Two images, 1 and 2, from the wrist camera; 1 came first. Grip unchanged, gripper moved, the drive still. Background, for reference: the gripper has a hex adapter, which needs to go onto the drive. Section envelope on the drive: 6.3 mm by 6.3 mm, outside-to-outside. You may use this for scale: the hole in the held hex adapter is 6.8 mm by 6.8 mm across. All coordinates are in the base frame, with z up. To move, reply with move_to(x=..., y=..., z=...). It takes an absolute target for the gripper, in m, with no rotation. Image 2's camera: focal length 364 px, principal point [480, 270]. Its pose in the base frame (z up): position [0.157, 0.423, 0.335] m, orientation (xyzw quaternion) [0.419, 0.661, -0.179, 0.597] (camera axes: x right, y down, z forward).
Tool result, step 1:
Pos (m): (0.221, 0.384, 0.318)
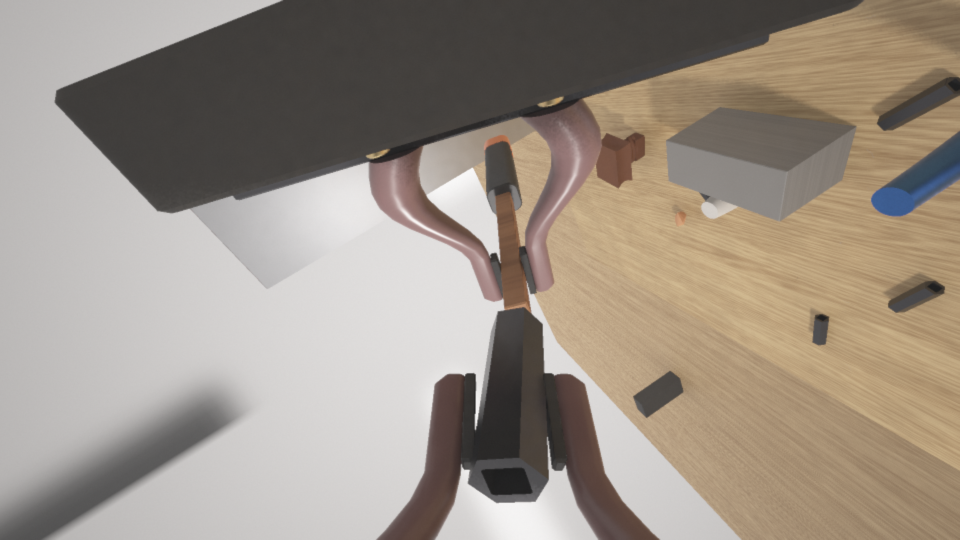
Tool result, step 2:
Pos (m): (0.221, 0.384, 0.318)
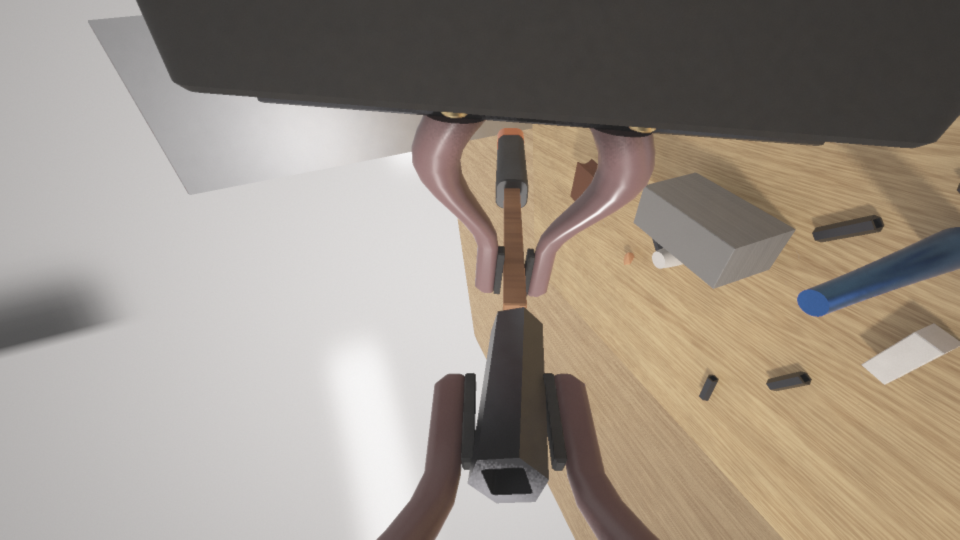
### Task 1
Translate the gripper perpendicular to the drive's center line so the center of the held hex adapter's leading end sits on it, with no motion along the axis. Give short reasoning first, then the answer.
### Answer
Now at (0.221, 0.384, 0.318)
Move by (0.005, 0.000, 0.000)
x: 0.221 + 0.005 = 0.226
y: 0.384 + 0.000 = 0.384
z: 0.318 + 0.000 = 0.318
So: move_to(x=0.226, y=0.384, z=0.318)
